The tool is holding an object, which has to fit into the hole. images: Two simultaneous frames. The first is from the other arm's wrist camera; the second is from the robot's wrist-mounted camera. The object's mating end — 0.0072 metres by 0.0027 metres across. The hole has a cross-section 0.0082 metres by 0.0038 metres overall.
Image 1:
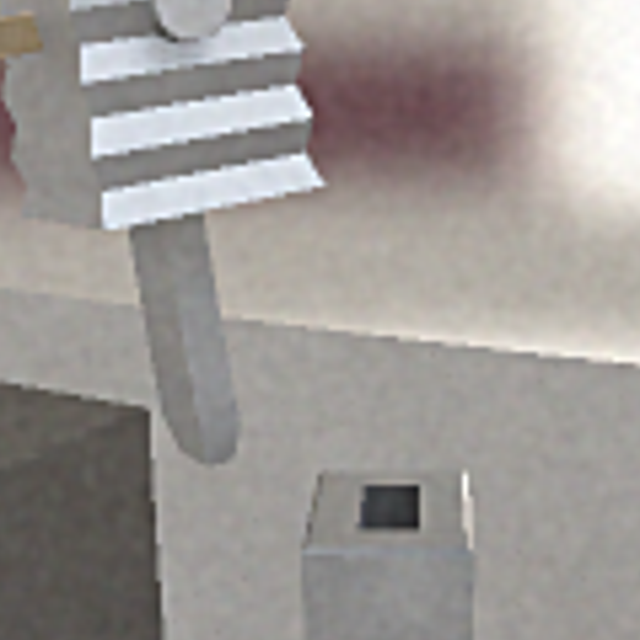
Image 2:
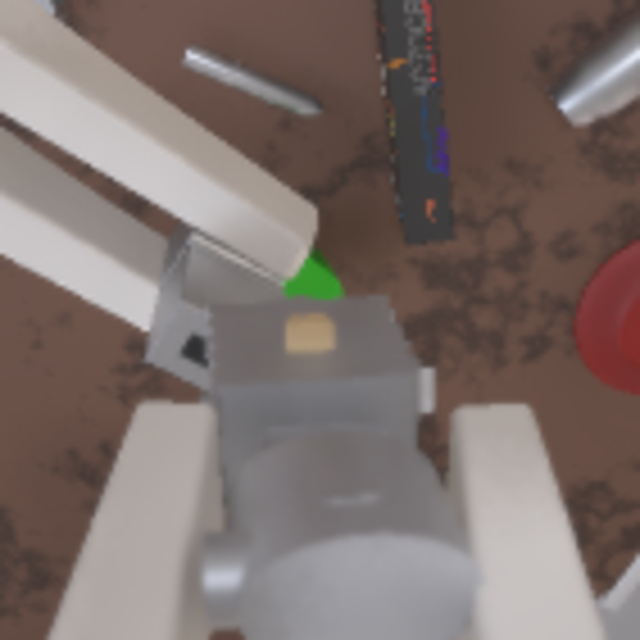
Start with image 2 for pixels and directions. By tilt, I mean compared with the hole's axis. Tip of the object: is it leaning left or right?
Left.

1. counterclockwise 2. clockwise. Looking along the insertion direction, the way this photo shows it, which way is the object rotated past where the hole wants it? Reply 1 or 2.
1

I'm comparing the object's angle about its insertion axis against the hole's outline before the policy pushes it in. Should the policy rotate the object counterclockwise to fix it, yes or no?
No.

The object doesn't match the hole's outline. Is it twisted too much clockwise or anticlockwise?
anticlockwise

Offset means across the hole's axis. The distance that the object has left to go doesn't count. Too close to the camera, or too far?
Too close.

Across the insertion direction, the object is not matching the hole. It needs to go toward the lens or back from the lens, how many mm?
Back from the lens, 9.5 mm.

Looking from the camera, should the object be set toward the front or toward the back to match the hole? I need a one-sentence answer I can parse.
It should be set toward the back.

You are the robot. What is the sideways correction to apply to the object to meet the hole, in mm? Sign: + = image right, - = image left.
-8.2 mm

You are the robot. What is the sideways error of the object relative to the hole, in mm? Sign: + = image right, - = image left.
+8.2 mm

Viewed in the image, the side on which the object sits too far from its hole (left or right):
Right

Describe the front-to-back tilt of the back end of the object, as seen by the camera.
Leaning toward the camera

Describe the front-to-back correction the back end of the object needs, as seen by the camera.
Leaning away from the camera
